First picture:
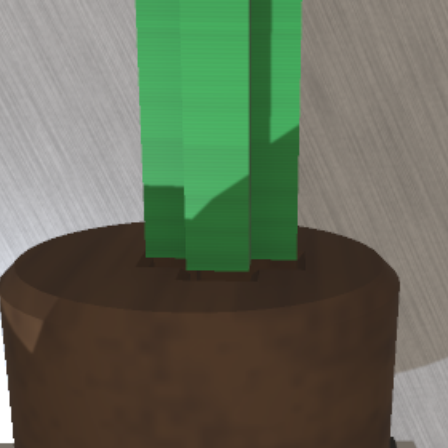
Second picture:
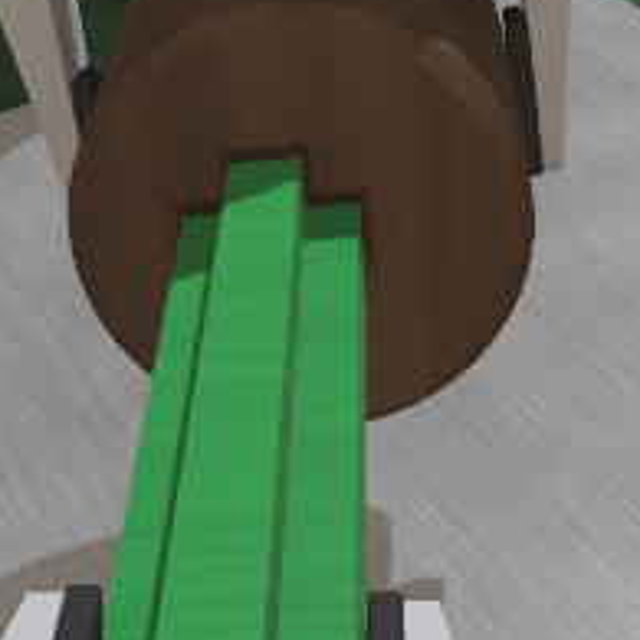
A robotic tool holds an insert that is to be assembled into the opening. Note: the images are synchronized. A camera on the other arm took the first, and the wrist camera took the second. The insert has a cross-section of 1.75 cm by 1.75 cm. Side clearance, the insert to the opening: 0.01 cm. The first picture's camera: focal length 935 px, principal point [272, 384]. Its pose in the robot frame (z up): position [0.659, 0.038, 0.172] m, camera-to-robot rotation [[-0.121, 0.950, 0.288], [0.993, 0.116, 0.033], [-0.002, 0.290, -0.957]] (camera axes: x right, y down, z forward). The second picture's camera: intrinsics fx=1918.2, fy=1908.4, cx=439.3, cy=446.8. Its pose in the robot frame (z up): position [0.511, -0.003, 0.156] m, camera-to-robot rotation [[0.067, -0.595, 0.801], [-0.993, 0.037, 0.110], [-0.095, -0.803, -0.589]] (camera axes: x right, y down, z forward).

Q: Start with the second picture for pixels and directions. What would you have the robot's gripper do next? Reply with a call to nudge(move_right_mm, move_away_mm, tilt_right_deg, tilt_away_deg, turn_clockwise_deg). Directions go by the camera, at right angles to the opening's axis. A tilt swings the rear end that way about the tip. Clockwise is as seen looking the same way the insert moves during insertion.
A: nudge(0.0, -0.1, 0, 0, 0)
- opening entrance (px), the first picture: [223, 258]
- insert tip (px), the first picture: [223, 251]
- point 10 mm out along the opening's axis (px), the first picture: [222, 174]
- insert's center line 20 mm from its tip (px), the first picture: [221, 75]
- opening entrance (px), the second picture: [275, 237]
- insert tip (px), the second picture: [275, 241]
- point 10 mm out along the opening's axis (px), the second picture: [271, 280]
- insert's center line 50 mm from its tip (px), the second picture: [250, 506]
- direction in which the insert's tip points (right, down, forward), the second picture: [-0.03, -0.51, 0.86]
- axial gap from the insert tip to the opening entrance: 0.1 cm
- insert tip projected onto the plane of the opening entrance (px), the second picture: [275, 237]
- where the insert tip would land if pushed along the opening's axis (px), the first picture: [223, 258]
